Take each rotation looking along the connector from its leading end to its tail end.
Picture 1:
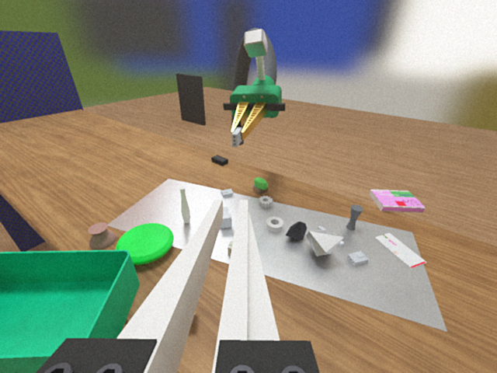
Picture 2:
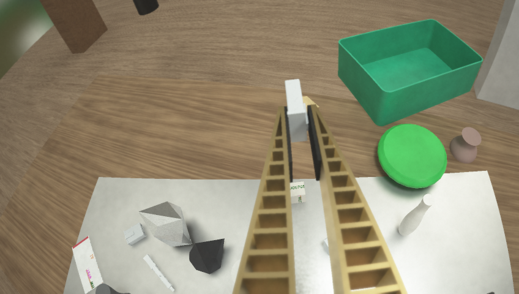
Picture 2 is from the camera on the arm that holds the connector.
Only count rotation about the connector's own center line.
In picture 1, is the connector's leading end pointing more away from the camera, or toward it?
toward

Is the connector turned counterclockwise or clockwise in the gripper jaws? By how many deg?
clockwise, 4.1 degrees
